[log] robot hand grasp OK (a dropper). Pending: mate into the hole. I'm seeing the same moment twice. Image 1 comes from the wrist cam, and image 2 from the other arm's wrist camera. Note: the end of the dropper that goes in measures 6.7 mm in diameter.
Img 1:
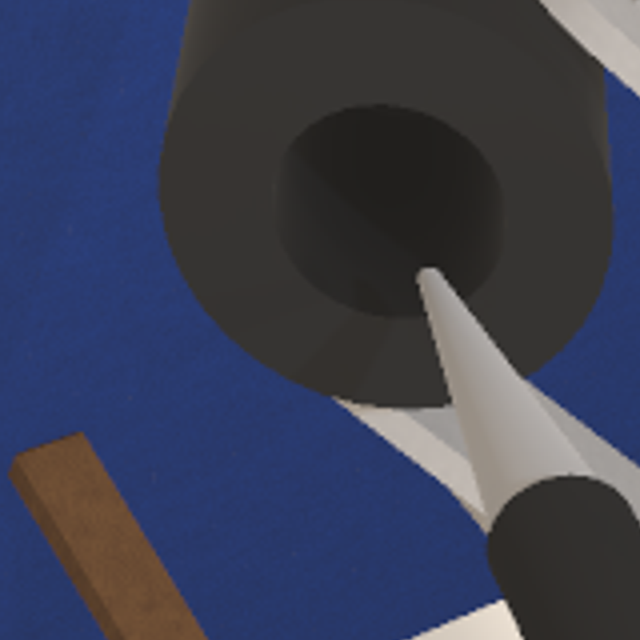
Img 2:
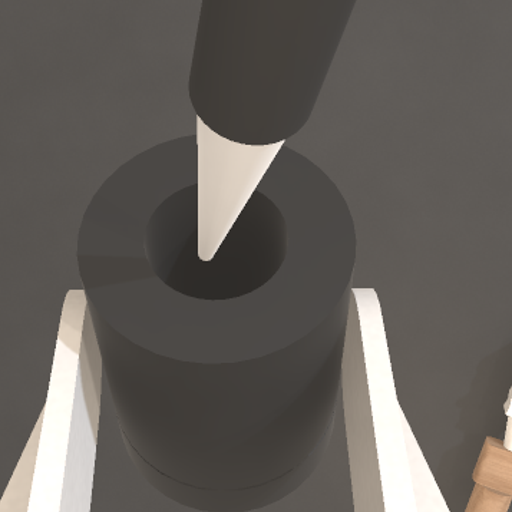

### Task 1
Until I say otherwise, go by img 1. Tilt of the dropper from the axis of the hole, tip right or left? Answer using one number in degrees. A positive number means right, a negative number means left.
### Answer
-15
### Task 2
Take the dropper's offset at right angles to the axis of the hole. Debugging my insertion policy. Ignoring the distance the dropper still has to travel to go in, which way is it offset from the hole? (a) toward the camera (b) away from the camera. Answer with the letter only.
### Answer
b
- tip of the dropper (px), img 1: [429, 277]
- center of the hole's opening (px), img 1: [390, 214]
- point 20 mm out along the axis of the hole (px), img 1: [380, 392]
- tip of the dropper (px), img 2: [205, 253]
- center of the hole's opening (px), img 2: [216, 237]
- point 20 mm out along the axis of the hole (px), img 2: [206, 86]
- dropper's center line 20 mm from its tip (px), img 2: [235, 147]
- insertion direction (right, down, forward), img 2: [0.03, 0.64, 0.77]
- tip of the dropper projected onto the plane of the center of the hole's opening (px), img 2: [206, 268]
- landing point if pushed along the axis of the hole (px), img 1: [429, 258]
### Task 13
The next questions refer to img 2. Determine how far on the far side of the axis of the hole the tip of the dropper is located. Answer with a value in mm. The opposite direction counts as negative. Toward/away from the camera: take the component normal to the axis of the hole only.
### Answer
-3.2
